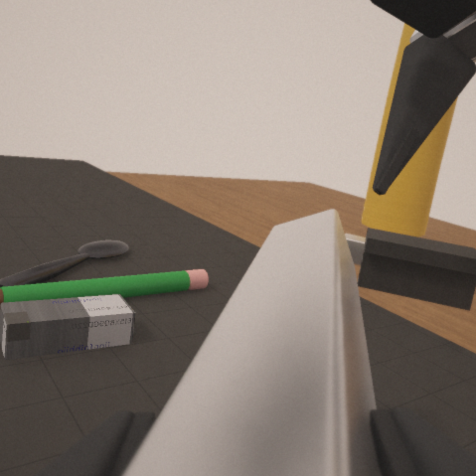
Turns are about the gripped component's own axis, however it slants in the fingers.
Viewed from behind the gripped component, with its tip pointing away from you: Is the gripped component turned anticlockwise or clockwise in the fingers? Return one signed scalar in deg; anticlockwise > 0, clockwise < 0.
+17
